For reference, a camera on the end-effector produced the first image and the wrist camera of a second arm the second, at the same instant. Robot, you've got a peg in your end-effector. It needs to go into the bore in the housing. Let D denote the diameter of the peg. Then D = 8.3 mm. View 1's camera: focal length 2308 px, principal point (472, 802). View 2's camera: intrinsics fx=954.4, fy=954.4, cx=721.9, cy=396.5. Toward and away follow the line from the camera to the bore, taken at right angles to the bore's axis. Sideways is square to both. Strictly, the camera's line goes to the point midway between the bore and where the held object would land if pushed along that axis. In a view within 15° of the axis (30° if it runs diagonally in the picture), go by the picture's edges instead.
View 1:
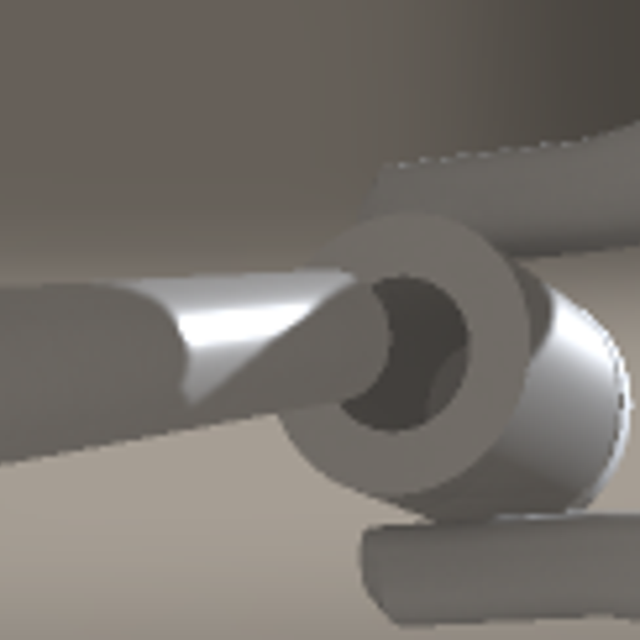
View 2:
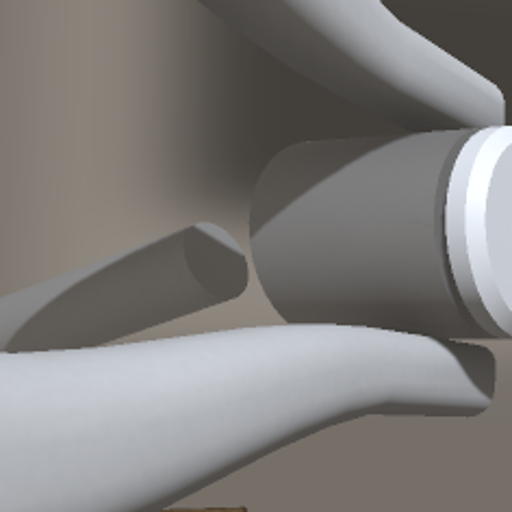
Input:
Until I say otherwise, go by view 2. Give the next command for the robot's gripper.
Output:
Swing the peg's back end 15° toward the top of the picture and 4° to the far side, pivoting on its tip. Shift the peg 2 mm toward the top of the picture and 1 mm to the far side. Then slide it straight in.
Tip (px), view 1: (329, 336)
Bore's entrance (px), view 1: (397, 354)
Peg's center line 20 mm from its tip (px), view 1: (190, 353)
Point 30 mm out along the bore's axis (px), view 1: (191, 242)
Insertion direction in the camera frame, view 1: [0.36, 0.03, 0.93]
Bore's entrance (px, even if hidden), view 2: (324, 242)
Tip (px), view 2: (217, 260)
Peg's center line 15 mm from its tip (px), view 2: (109, 299)
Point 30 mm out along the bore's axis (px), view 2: (102, 250)
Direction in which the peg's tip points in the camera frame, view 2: [0.93, -0.24, -0.28]
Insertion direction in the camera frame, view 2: [0.95, 0.02, -0.31]
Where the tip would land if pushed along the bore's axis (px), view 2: (318, 257)
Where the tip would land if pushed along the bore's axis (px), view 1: (407, 377)
